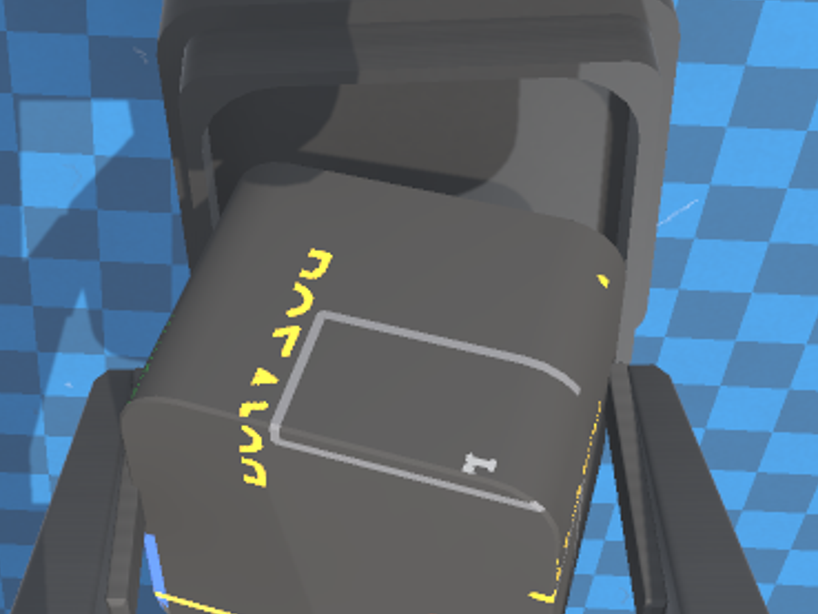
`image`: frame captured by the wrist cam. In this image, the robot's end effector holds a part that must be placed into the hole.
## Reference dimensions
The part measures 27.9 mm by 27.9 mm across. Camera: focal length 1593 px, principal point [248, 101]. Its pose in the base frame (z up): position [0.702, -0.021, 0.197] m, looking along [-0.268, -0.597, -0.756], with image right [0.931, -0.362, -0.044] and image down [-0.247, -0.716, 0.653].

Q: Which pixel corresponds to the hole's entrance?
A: [419, 239]
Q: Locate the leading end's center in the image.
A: [424, 321]
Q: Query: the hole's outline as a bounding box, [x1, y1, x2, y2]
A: [193, 74, 646, 376]
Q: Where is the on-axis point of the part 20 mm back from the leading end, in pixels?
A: [342, 549]
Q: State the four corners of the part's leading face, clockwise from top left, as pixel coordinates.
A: [232, 149], [632, 229], [600, 480], [259, 395]
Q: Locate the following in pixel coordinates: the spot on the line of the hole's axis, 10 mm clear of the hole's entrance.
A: [425, 341]
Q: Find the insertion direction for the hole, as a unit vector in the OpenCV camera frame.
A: [0.04, -0.65, 0.76]
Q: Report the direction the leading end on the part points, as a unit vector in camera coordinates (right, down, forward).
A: [0.34, -0.64, 0.68]
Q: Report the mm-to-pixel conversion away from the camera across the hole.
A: 9.3
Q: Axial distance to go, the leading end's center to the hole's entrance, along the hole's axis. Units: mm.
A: 6 mm
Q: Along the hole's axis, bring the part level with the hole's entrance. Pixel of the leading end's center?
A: [421, 260]
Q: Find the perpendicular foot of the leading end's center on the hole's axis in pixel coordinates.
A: [422, 301]
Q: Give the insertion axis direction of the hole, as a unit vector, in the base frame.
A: [0.00, 0.00, -1.00]
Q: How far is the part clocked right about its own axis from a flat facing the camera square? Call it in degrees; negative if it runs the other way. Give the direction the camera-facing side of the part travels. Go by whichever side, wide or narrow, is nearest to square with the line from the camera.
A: -12
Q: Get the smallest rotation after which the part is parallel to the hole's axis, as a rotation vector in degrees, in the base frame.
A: [4, 17, 0]
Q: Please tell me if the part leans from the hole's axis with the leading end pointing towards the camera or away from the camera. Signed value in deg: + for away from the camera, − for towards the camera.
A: 0
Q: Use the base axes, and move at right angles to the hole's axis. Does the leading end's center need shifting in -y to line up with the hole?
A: No
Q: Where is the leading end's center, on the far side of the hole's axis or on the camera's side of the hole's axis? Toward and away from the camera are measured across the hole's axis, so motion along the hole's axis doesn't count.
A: Far side
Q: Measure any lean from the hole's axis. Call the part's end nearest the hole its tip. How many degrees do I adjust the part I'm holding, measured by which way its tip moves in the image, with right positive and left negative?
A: -18°
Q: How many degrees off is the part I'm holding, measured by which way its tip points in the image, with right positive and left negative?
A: 18°
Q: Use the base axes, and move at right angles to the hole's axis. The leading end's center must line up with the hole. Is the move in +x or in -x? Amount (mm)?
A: +x, 1 mm
